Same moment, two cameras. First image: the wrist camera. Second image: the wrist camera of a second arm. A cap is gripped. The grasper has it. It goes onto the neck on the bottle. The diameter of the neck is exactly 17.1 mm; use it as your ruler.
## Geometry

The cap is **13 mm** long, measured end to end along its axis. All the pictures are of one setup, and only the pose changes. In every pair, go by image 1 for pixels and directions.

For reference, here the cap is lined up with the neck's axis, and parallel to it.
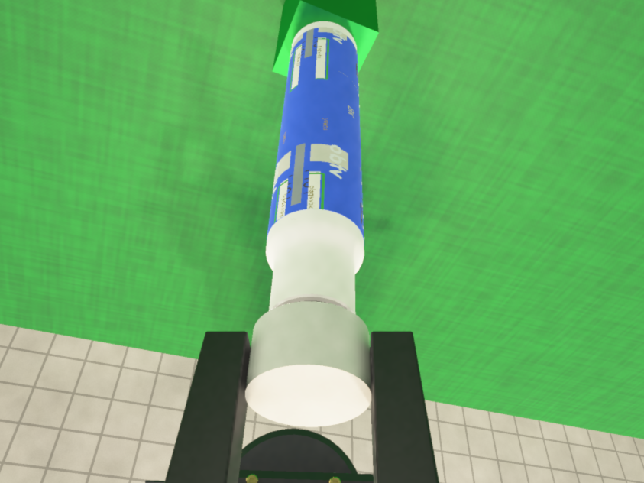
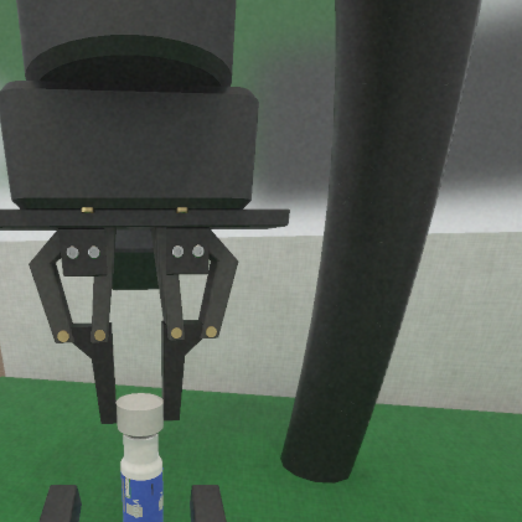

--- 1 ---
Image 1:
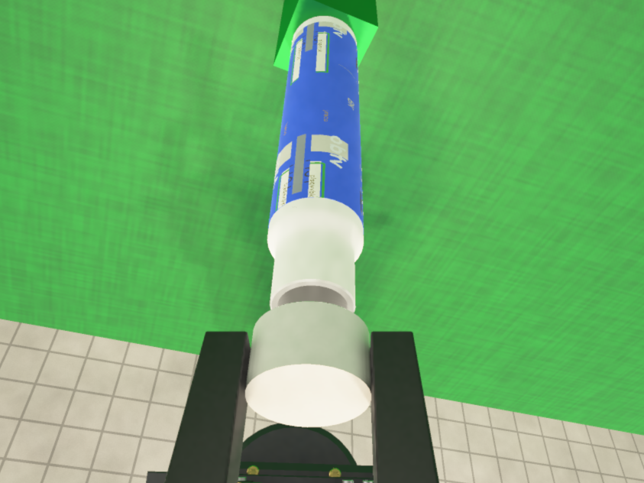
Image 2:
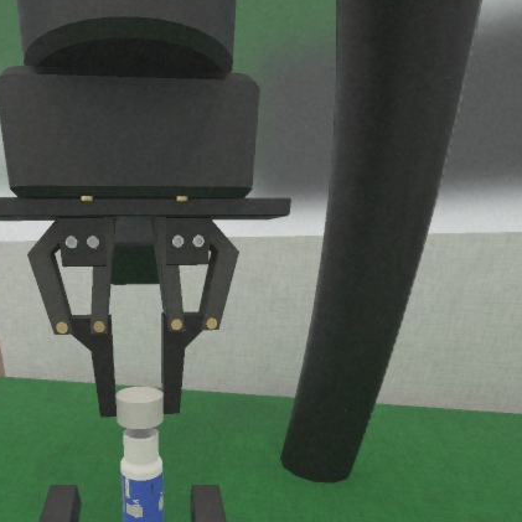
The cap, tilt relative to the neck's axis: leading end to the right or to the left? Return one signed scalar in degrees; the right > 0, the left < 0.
0
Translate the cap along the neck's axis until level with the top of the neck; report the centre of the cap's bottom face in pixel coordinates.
(312, 307)

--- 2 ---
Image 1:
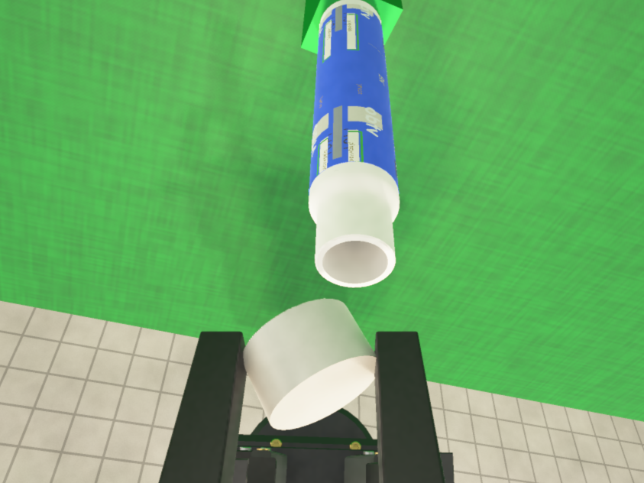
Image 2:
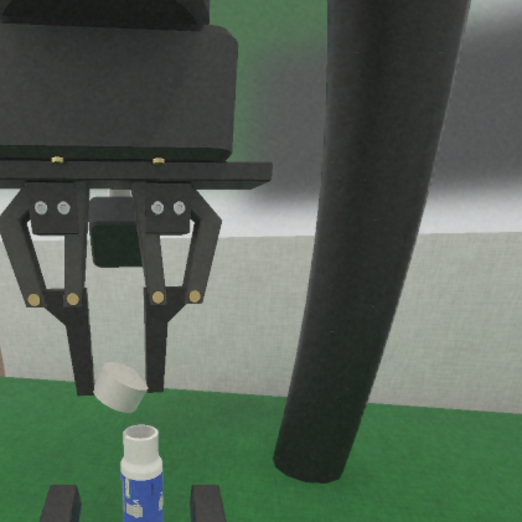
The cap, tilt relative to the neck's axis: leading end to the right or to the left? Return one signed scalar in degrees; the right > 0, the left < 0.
-28
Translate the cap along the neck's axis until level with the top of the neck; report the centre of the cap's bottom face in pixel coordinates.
(300, 263)

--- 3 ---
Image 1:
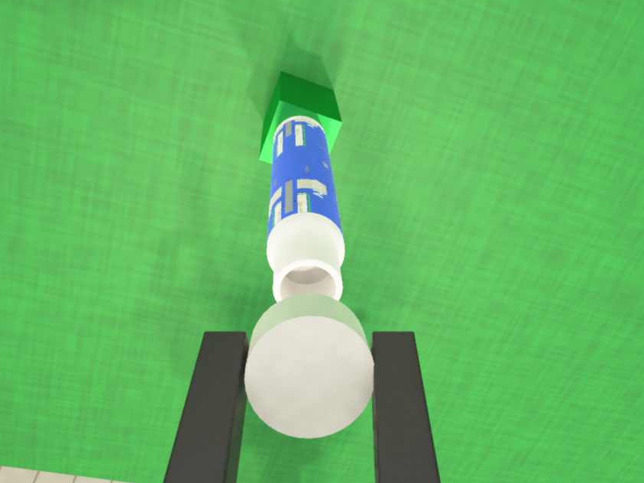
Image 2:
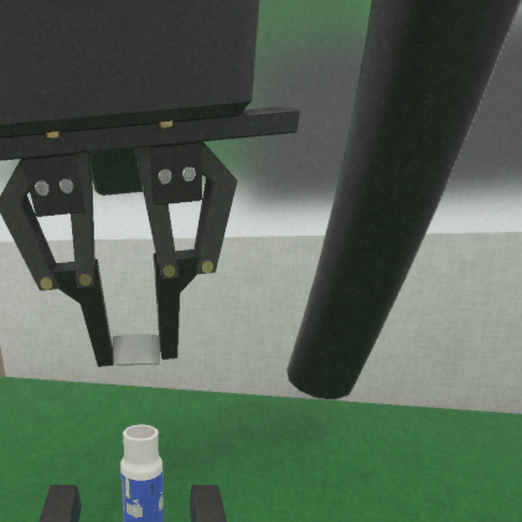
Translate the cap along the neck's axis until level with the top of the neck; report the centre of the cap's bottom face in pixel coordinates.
(304, 261)

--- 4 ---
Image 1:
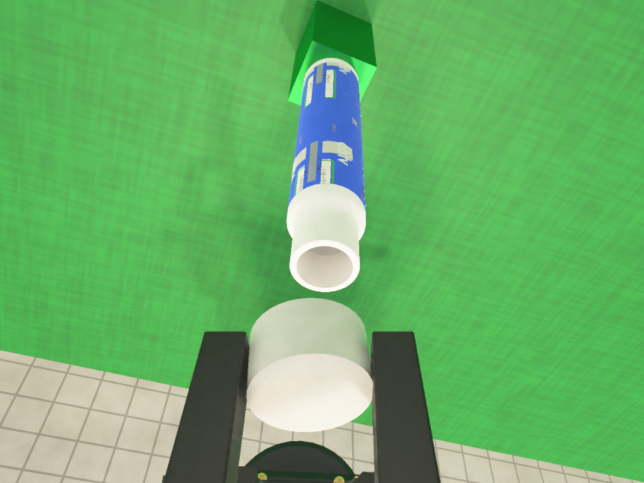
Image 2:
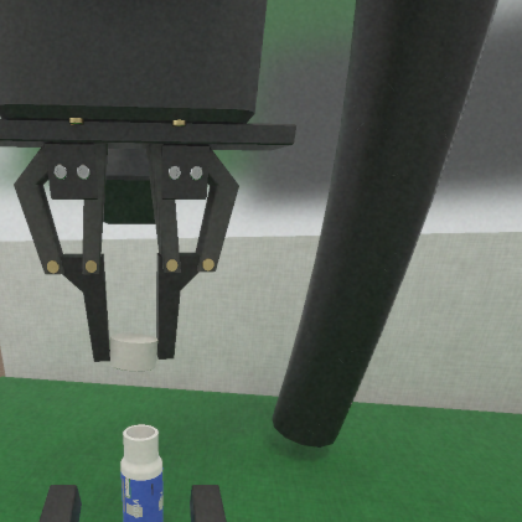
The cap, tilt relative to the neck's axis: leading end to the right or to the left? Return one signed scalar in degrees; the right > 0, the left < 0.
-5
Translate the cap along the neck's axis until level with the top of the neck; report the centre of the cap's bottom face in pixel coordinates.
(314, 235)
